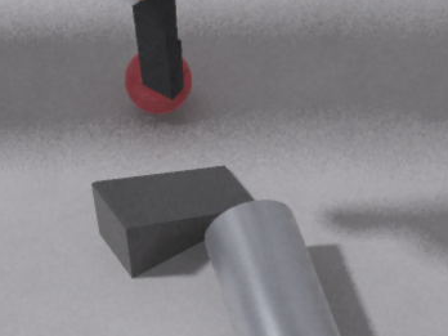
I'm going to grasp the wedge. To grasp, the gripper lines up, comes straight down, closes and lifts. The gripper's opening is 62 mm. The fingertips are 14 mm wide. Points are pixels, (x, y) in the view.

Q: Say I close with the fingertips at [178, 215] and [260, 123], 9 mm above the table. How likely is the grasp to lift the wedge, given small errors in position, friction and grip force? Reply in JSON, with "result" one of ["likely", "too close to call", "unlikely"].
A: {"result": "unlikely"}
